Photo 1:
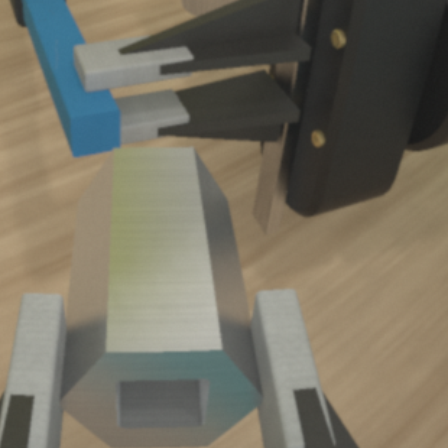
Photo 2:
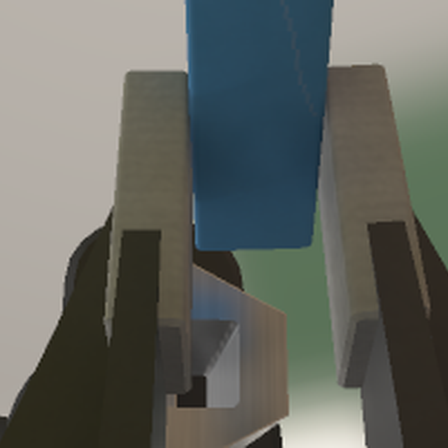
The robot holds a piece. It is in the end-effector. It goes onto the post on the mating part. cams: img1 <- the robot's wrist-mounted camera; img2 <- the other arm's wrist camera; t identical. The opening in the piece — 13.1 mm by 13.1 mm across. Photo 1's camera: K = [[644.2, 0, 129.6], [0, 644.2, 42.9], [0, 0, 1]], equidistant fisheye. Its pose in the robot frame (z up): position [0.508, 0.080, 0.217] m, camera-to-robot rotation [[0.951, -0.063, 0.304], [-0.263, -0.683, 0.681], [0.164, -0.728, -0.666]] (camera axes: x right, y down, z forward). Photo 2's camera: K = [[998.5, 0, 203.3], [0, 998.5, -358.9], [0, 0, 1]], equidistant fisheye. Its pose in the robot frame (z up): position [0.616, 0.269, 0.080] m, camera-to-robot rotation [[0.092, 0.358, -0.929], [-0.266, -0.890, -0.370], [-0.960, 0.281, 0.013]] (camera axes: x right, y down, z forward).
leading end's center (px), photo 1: (153, 200)
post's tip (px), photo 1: (96, 134)
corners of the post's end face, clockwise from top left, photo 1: (70, 118), (120, 109), (120, 149), (72, 158)
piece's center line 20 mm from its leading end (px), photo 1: (156, 268)
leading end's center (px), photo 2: (190, 362)
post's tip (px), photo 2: (252, 205)
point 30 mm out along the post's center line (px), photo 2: (248, 329)
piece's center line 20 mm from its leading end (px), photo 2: (180, 384)
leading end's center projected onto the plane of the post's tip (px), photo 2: (181, 227)
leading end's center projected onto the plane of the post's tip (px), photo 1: (107, 106)
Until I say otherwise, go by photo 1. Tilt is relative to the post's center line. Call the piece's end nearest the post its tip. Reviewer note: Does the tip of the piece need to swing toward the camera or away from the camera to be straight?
The tip needs to swing 11° toward the camera.
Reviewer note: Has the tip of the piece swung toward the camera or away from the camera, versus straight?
The tip has swung 11° away from the camera.
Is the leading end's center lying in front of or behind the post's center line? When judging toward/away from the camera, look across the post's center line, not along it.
in front
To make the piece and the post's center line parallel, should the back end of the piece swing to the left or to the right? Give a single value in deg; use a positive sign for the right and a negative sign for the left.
14
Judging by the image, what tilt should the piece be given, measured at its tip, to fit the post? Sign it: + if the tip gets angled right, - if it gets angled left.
-14°
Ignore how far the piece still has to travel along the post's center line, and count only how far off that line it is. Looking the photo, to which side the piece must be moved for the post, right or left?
Left
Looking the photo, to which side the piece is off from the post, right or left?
Right
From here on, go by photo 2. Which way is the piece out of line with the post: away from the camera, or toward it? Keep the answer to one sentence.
It is out of line toward the camera.
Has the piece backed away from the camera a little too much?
No
